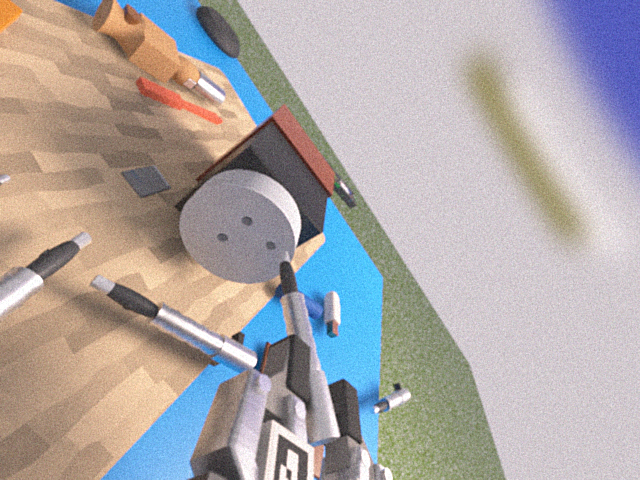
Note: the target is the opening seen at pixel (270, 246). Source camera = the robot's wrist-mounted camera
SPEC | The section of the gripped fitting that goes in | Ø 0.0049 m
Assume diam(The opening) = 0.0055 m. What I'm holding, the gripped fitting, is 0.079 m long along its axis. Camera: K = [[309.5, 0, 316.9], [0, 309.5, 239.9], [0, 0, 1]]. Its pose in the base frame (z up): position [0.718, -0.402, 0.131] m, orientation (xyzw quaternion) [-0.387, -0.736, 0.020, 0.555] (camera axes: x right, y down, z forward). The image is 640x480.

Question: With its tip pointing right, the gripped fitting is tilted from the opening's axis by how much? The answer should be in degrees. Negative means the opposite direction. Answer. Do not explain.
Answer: -23

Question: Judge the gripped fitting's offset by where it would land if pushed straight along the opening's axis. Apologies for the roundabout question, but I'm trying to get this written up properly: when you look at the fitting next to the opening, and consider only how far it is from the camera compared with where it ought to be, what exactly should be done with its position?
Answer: Move it farther from the camera

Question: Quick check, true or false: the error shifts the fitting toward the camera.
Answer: True
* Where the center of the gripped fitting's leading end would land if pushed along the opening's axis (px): (284, 246)

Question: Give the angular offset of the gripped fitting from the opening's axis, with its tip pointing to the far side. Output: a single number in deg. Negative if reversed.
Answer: -10
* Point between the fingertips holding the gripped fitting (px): (315, 369)
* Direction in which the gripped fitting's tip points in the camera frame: [-0.23, -0.74, 0.63]

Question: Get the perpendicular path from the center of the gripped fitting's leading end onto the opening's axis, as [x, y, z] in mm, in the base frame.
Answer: [0.0, -4.3, -6.0]

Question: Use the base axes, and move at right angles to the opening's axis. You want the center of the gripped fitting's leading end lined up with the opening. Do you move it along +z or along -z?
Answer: -z
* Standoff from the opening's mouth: 0.6 cm

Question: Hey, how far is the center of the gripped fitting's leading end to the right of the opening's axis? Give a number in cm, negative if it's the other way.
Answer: 0.7

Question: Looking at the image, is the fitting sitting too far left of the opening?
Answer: No
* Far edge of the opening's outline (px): (269, 250)
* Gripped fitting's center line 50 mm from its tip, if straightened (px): (257, 337)

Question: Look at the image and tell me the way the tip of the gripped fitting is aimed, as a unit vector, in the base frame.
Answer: [-0.91, -0.40, -0.09]
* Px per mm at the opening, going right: 2.0
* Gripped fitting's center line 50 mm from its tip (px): (304, 354)
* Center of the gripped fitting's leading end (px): (282, 253)
